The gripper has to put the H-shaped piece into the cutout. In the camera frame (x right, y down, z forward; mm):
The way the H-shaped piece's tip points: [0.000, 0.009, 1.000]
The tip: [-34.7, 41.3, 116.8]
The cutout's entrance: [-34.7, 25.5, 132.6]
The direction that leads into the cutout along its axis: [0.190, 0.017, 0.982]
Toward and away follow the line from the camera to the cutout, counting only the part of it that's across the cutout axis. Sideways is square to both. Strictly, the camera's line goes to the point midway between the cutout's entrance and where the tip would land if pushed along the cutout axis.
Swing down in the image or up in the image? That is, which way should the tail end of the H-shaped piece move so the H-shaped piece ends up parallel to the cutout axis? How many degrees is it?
up, 6°

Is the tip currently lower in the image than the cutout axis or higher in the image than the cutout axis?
lower

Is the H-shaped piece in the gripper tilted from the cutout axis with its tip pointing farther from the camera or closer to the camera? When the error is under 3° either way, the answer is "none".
farther
